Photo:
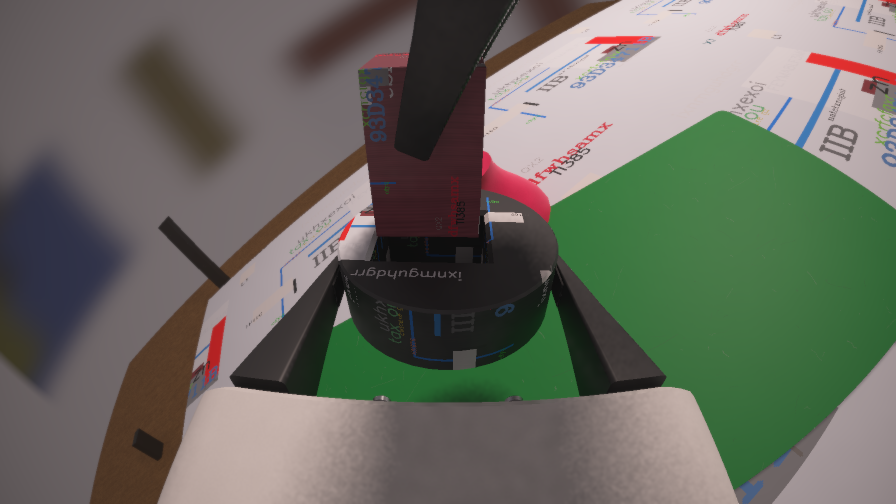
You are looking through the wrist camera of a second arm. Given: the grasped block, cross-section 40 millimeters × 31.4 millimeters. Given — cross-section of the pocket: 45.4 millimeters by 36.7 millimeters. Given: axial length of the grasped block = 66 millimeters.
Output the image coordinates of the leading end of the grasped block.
(429, 215)

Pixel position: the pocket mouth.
(431, 233)

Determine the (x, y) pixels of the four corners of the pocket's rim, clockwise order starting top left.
(385, 210), (484, 212), (488, 260), (369, 258)

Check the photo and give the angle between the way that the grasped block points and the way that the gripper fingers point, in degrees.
19.9 deg

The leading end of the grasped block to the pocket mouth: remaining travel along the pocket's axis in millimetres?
4 mm

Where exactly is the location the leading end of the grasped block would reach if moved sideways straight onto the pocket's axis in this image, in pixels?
(431, 224)

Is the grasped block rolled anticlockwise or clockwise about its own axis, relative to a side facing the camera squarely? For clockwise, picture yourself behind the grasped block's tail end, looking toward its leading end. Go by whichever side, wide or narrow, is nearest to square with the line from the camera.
Clockwise

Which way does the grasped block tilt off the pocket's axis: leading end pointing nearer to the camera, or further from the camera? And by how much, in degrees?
Further, 3.1 deg

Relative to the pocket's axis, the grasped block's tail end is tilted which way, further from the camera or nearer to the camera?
Nearer

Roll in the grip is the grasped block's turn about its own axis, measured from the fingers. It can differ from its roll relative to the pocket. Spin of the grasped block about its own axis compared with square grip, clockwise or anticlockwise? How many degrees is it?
Anticlockwise, 10.1 deg

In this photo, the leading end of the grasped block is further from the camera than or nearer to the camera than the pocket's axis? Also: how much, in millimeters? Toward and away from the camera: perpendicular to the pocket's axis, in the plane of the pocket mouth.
Further, 7 mm

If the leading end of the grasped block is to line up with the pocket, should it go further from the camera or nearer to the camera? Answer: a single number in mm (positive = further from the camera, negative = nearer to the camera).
-7
